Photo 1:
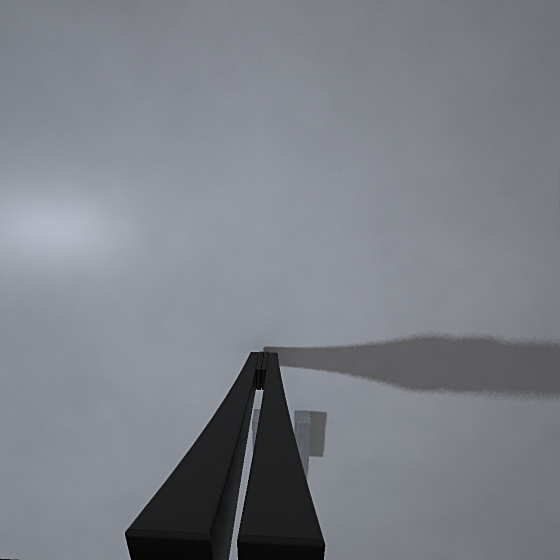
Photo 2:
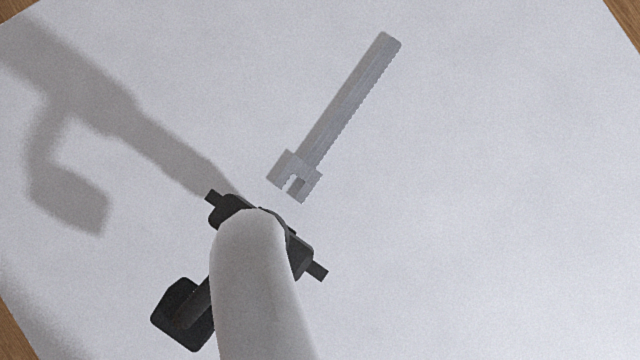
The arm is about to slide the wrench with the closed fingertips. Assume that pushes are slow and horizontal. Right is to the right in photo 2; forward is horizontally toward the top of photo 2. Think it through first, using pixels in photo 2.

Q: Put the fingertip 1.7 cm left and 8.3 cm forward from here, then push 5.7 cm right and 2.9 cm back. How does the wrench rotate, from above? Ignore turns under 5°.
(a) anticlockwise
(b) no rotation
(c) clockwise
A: Center of mass: [337, 124]
Path: [254, 137] to [319, 170]
Looking along the push, its line passes 4.3 cm right of the center of mass.
Pushing on the right turns it counterclockwise.
Answer: a
